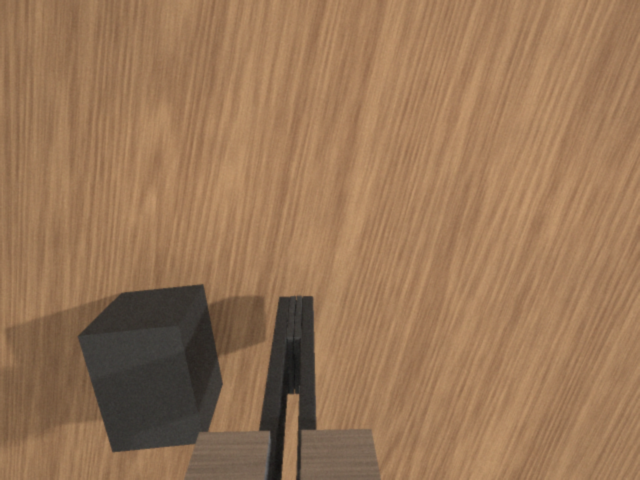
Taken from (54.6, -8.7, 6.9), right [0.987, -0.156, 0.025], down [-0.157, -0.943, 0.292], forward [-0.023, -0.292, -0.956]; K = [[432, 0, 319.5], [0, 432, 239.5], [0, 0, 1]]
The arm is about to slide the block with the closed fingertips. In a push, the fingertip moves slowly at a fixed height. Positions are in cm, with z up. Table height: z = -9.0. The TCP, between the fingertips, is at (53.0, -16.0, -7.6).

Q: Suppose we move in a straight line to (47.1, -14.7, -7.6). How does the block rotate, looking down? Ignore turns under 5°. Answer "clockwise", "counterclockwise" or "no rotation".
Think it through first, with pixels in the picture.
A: The push goes from (296, 320) to (131, 311).
In the picture, it goes mostly left.
The center of mass is at (160, 363). Projected to the push's height, it's at (163, 359).
The push's line passes above the center of mass.
Pushing left, above the center of mass, turns it counterclockwise.
Answer: counterclockwise
